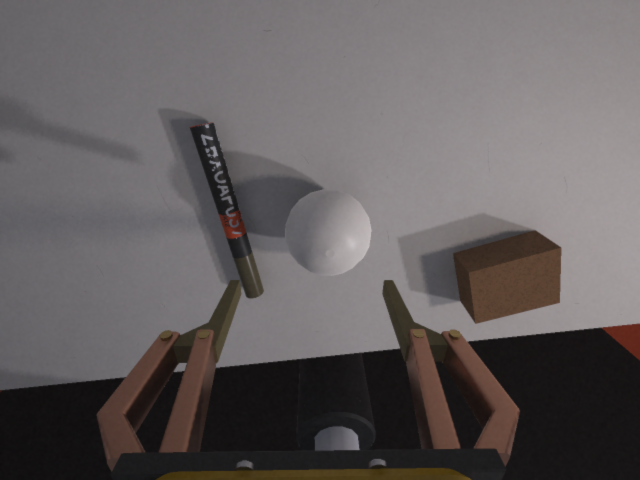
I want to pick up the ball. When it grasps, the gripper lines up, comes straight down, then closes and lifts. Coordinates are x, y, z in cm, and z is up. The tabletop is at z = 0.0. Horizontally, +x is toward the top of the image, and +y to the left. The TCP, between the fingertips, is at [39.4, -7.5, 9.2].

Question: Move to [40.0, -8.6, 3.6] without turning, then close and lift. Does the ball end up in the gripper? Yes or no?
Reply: Yes

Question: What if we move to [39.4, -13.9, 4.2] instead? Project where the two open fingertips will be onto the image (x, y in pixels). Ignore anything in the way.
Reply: [349, 243] and [460, 243]

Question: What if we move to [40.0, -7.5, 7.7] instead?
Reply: [244, 263] and [378, 263]
